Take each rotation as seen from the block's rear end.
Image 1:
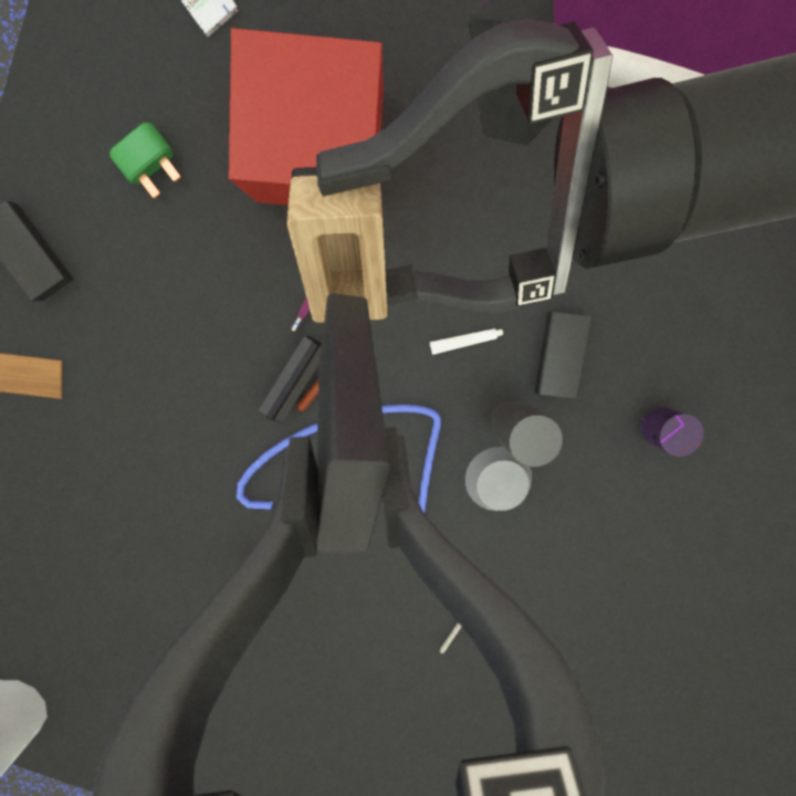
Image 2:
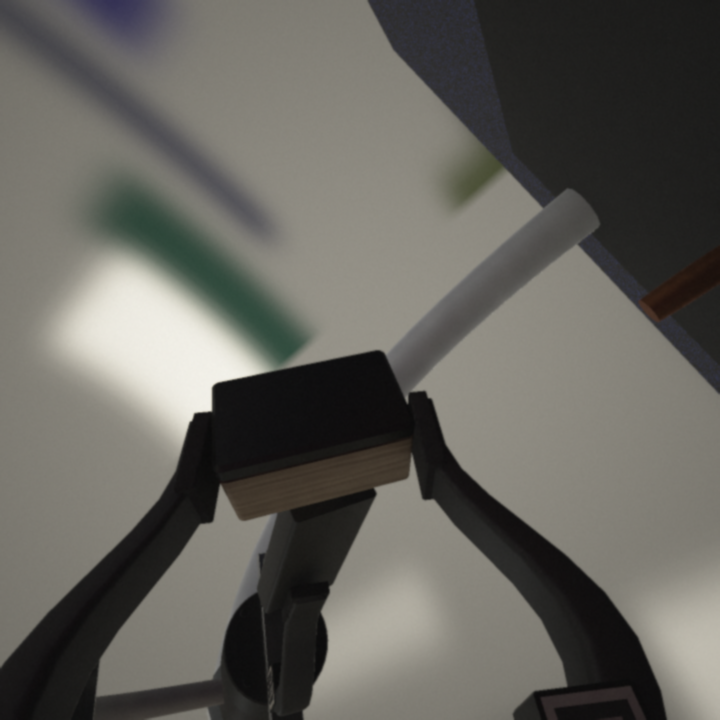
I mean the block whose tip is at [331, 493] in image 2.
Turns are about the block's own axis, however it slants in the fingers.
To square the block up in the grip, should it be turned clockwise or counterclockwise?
Counterclockwise

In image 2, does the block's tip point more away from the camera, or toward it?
Toward
